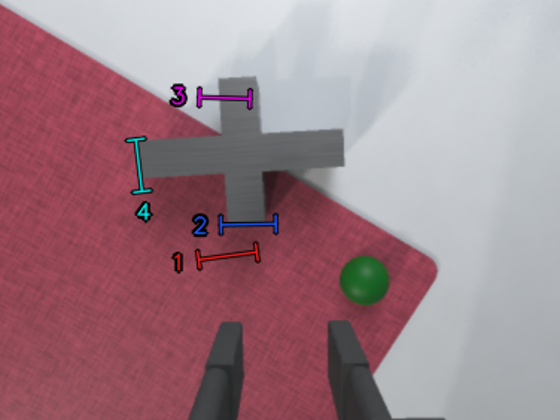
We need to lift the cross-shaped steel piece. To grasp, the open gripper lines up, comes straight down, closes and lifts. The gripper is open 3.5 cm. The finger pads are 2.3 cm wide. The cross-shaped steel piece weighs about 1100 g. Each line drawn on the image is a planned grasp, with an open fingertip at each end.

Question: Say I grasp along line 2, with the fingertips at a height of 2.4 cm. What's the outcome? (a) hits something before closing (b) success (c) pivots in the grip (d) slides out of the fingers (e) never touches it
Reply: c
